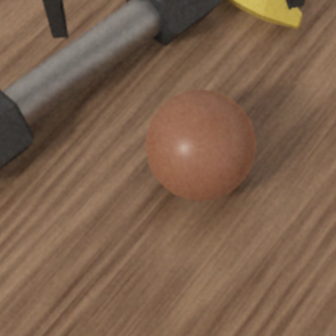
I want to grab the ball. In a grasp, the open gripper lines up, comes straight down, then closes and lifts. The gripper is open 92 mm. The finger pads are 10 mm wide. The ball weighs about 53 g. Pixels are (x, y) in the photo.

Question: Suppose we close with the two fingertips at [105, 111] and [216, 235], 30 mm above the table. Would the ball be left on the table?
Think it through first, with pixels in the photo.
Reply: Way in: clear.
The fingers overlap it by 14 mm from their tips.
They only catch its edge, so the first finger pushes it aside.
Answer: Yes.
